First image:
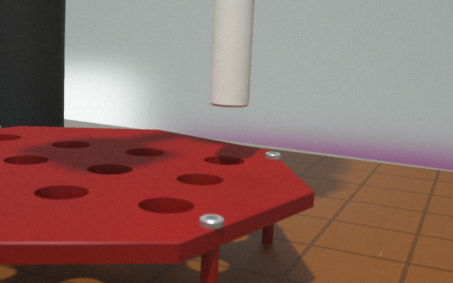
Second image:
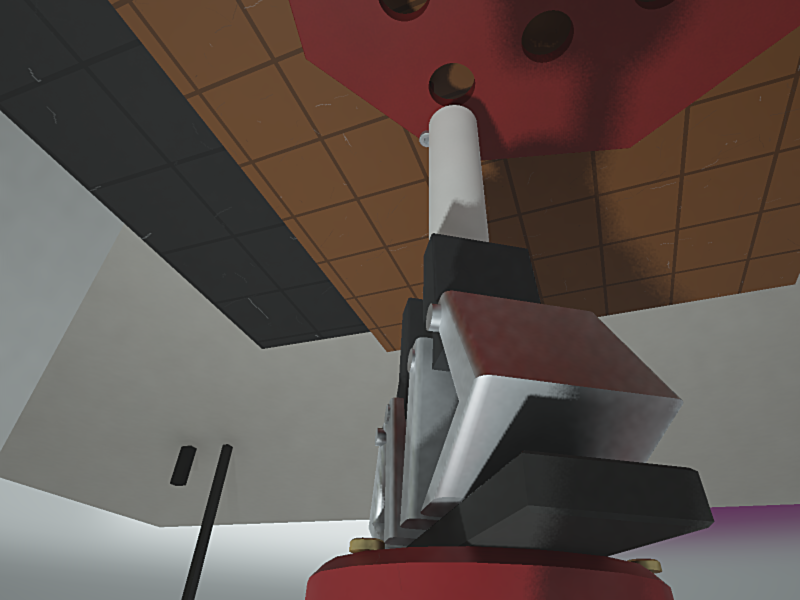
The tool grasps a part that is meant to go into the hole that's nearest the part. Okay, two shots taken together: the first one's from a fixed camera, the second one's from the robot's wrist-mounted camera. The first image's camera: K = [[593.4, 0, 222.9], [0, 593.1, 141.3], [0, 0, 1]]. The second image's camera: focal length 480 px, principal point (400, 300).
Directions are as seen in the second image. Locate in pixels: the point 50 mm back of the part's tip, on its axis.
(458, 231)
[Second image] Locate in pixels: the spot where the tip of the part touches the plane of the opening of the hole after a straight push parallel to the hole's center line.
(451, 88)
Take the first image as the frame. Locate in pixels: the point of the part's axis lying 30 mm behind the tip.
(232, 30)
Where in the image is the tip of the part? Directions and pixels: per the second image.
(452, 125)
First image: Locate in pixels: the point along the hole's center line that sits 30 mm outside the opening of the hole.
(228, 88)
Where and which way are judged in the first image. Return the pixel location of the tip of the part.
(229, 105)
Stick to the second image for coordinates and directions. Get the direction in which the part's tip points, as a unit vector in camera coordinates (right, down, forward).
[0.03, -0.80, 0.59]
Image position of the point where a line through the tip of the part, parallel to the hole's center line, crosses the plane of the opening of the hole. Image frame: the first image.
(226, 160)
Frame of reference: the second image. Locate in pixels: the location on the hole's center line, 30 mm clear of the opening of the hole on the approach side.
(453, 135)
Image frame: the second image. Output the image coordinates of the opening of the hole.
(451, 85)
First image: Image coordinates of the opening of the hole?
(224, 160)
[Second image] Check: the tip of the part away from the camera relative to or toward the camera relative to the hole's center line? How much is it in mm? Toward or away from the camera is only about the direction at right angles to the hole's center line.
Away, 1.0 mm
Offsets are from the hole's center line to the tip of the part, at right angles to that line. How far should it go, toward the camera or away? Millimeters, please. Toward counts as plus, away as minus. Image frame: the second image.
+1.0 mm
